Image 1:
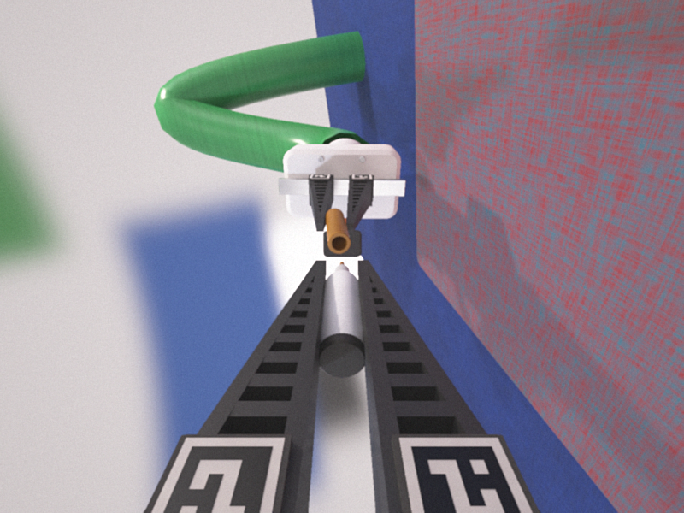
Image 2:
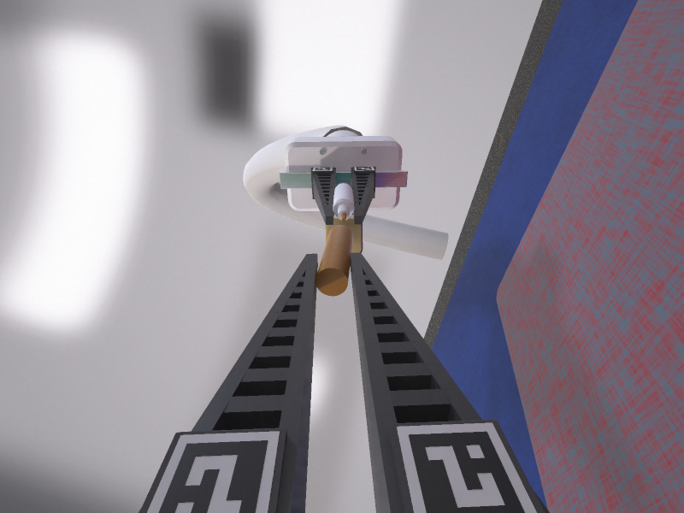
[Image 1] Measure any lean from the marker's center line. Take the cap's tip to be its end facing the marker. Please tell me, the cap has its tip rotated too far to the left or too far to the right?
Too far to the right.
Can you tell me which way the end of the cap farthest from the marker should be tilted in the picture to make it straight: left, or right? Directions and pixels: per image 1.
Right
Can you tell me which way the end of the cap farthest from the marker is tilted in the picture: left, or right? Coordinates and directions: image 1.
Left
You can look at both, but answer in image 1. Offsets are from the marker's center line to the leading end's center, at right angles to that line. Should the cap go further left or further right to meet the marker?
right
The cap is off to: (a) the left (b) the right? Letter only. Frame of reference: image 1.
a
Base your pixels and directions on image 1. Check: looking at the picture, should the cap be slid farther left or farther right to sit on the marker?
Farther right
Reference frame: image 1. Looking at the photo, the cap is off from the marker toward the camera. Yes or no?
No
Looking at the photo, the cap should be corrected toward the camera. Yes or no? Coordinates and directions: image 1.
Yes
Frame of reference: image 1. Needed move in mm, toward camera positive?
1.2 mm
